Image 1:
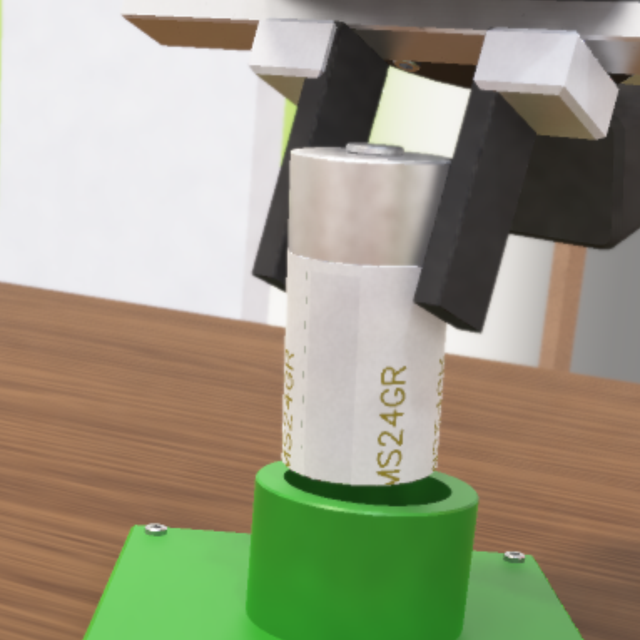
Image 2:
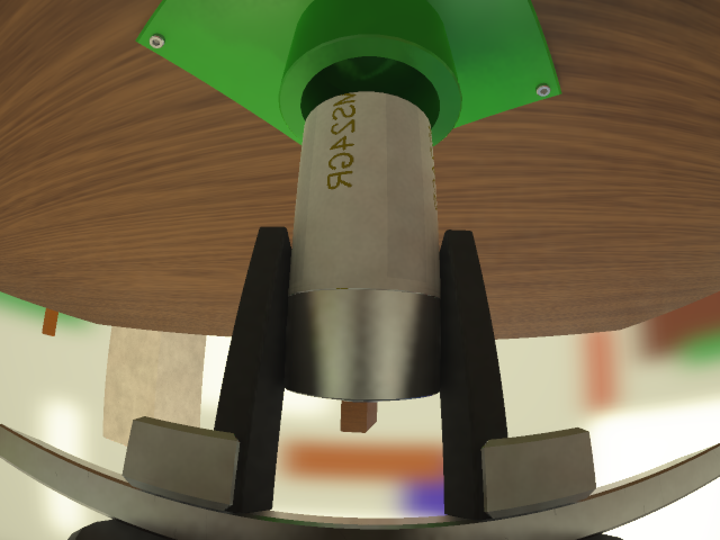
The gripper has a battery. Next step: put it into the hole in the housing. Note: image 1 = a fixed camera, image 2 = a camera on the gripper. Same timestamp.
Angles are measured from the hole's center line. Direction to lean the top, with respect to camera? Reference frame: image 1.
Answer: Away from the camera.

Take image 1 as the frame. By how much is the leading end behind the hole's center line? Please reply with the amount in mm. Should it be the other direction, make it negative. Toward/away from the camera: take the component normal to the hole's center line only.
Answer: -1.9

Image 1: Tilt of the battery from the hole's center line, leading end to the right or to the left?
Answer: right

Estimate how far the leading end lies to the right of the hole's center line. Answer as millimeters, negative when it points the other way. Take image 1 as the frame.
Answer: -1.7

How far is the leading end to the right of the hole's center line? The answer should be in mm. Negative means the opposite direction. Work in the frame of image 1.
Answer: -1.7
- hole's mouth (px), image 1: x=367, y=482
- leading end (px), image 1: x=359, y=462
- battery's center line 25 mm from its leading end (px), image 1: x=366, y=314
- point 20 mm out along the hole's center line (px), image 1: x=379, y=366
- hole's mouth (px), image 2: x=370, y=110
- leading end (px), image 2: x=367, y=132
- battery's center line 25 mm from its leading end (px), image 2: x=365, y=247
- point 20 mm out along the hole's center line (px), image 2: x=369, y=192
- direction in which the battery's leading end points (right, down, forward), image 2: [0.03, -0.97, 0.24]
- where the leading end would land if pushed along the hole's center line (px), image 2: x=367, y=119
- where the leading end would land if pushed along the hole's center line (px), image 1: x=357, y=484
